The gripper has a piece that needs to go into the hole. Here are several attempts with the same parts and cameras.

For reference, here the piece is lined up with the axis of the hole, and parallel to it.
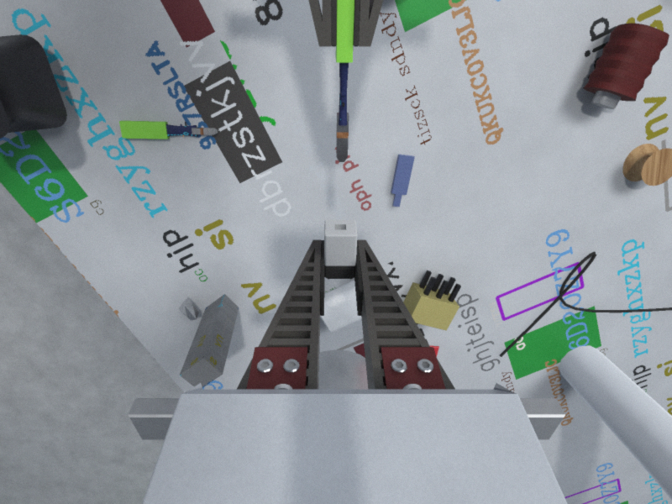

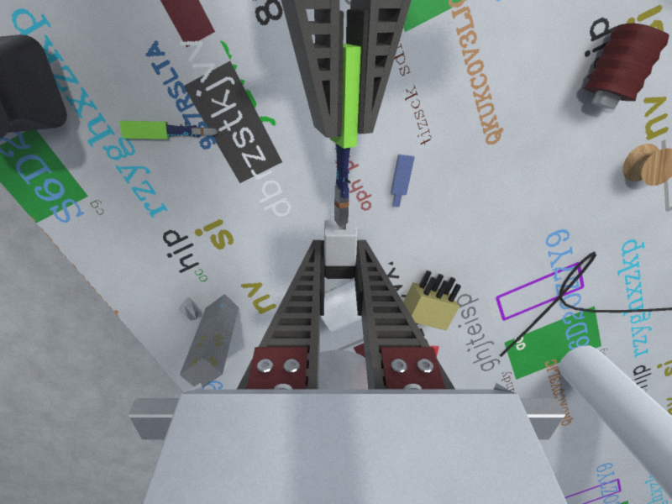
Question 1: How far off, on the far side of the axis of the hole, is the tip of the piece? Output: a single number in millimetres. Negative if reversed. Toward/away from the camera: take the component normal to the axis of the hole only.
-4.1
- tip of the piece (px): (341, 226)

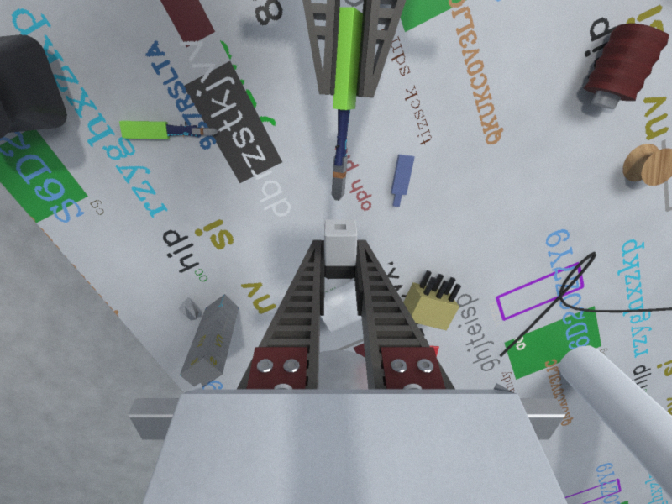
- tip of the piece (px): (337, 199)

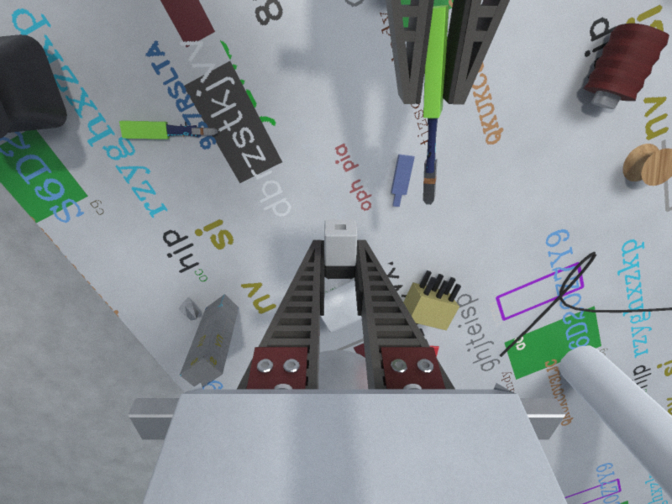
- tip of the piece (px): (428, 203)

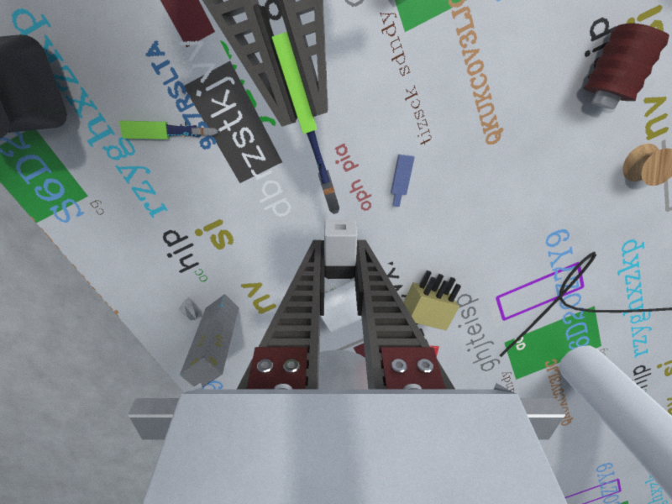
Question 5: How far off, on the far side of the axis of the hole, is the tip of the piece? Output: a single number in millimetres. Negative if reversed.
-2.5
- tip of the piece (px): (335, 212)

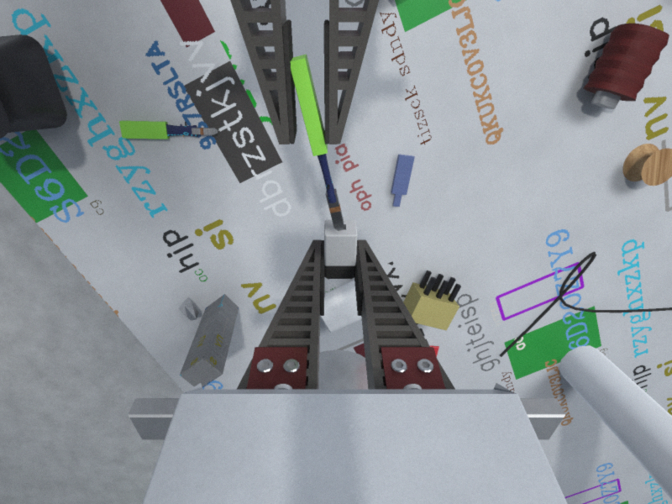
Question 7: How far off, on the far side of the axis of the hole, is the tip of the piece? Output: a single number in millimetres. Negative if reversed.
-3.4
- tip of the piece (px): (340, 229)

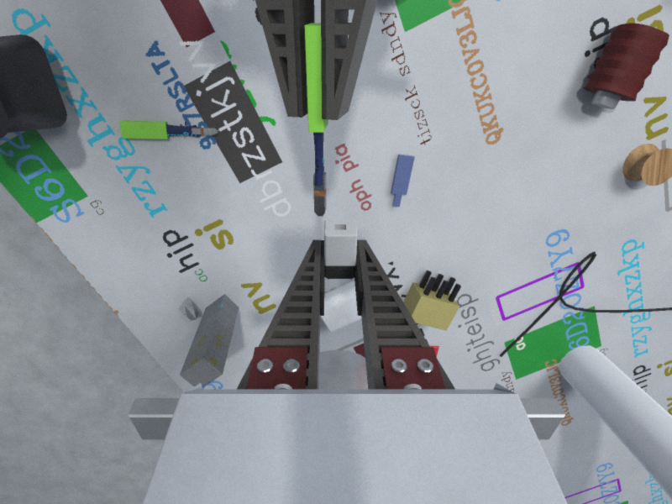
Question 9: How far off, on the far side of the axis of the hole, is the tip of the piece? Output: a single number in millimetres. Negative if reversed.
-5.3
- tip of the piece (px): (320, 215)

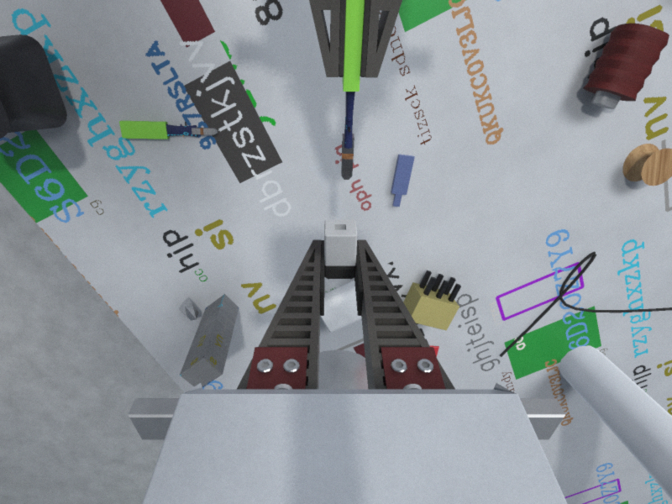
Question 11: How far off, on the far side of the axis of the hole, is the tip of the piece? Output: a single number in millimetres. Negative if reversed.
0.2
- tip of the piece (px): (346, 178)
